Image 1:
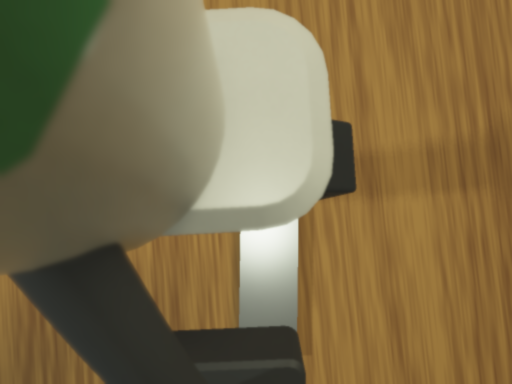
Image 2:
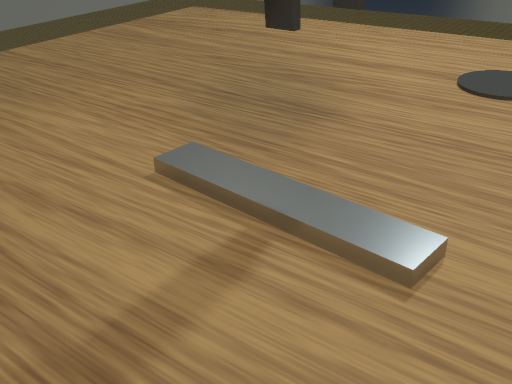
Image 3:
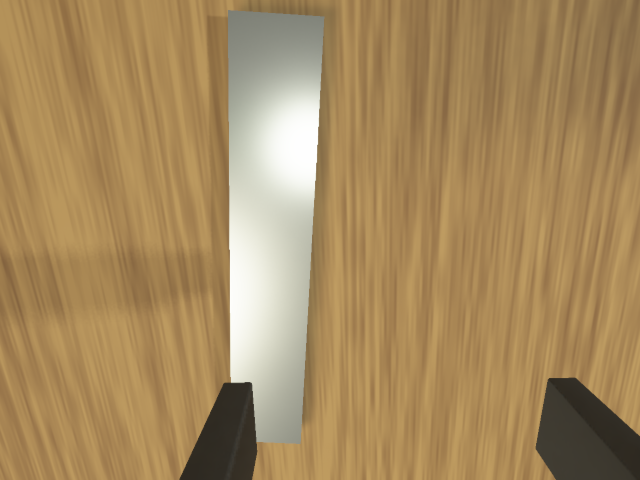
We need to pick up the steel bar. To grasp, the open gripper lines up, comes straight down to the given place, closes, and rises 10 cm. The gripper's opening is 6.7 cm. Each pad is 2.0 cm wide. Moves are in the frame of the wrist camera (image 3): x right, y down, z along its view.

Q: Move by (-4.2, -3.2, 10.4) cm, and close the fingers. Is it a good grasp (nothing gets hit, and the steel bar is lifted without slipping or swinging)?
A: Yes

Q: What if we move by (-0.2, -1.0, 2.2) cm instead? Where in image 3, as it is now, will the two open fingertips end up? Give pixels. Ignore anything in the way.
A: (261, 349) and (492, 345)

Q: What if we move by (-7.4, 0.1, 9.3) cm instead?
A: (130, 330) and (272, 328)

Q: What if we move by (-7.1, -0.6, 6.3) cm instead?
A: (102, 330) and (272, 328)

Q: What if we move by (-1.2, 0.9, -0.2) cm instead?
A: (200, 461) and (493, 457)
